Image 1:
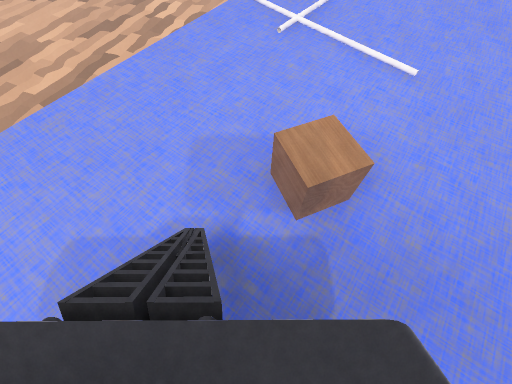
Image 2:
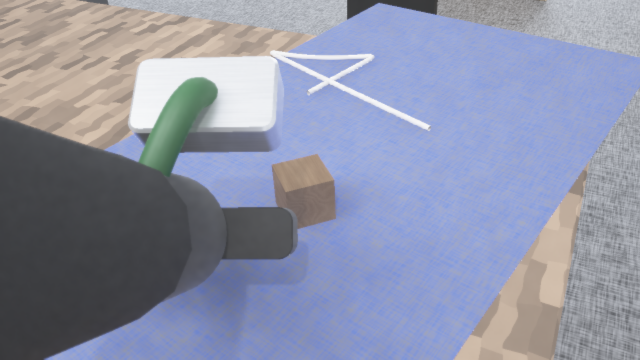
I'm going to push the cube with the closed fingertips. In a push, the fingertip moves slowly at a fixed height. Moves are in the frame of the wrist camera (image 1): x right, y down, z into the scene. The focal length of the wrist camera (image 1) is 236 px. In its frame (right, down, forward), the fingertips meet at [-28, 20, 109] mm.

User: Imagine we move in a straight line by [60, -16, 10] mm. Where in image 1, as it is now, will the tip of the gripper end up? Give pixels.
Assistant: [319, 199]

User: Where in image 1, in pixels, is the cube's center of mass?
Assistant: [314, 168]

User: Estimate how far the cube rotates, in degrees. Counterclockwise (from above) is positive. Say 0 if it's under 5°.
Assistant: 29

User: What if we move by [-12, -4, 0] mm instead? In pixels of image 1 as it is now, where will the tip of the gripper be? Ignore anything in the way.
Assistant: [169, 227]
